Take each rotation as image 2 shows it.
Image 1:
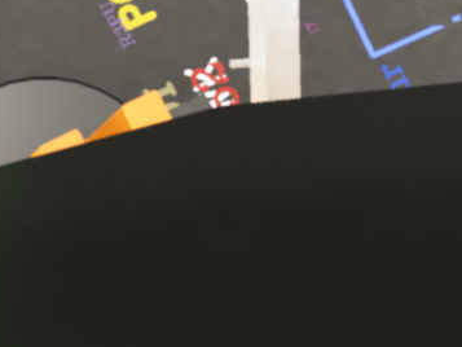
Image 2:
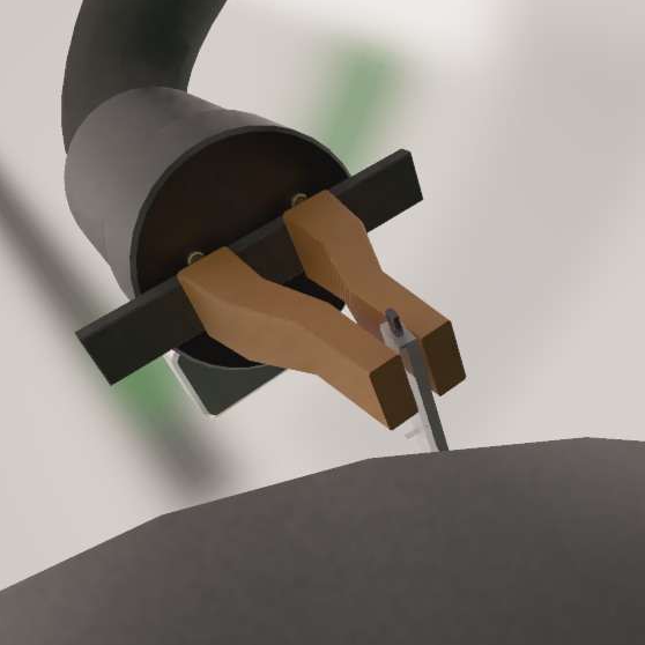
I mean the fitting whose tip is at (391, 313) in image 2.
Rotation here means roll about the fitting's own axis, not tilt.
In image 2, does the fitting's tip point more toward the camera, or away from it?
toward
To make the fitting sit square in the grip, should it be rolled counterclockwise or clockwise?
counterclockwise
